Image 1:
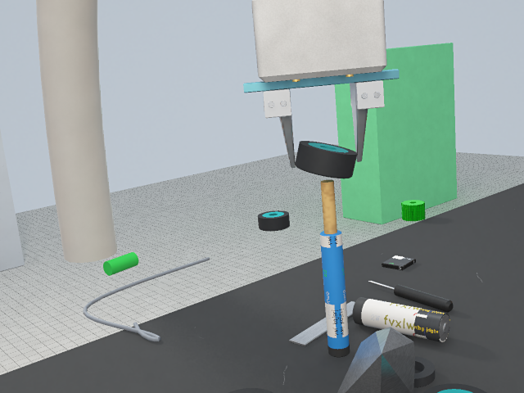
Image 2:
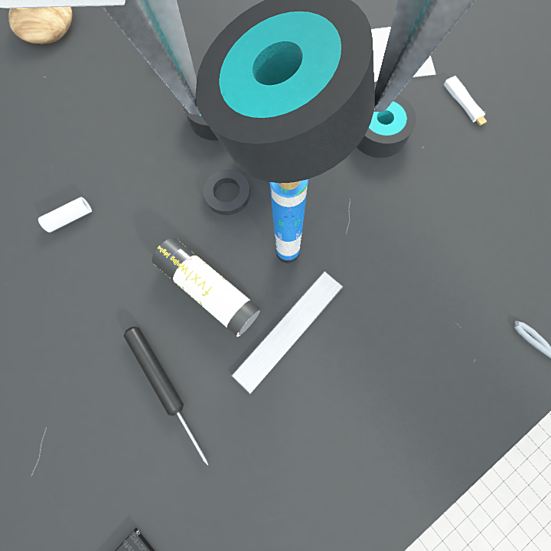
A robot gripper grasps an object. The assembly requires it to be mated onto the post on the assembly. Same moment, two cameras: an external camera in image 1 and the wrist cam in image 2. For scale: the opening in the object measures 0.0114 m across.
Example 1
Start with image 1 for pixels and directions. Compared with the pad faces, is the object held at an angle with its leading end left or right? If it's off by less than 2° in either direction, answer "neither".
Left
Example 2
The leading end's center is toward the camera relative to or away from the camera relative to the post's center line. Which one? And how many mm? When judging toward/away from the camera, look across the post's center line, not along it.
Away, 5.9 mm
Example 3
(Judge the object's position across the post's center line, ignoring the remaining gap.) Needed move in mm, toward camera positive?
5.9 mm
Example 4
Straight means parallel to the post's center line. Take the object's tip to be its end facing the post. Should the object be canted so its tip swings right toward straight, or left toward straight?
Right
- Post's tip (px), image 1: [327, 181]
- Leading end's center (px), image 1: [323, 171]
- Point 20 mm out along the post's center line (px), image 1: [325, 151]
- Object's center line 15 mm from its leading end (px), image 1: [327, 149]
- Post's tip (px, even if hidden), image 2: [289, 112]
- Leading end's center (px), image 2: [295, 116]
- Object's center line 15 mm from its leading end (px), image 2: [278, 68]
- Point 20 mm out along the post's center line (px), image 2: [290, 48]
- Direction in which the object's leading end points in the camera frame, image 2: [0.30, 0.26, 0.92]
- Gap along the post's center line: 5.9 mm
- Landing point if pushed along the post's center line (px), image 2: [295, 131]
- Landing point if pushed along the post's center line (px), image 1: [323, 179]
